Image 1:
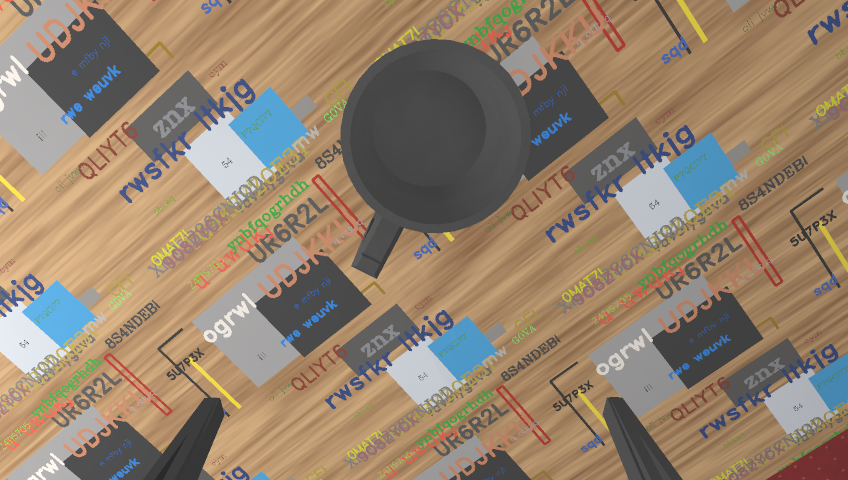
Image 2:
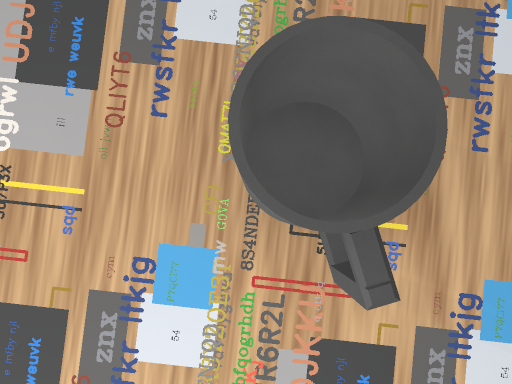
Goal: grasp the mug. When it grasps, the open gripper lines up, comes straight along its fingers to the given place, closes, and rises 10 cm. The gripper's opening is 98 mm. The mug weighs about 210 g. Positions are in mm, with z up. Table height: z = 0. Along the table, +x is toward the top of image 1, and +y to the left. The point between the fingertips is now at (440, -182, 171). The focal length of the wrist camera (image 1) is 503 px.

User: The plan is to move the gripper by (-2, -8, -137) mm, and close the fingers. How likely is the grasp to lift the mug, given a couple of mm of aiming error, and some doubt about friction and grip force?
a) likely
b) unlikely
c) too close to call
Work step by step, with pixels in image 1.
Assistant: Open fingertips: (336, 258) and (523, 259)
Their height above the table: 34 mm
Way in: clear.
Between the pads: nothing. They close 5 mm to the side of it.
Answer: b
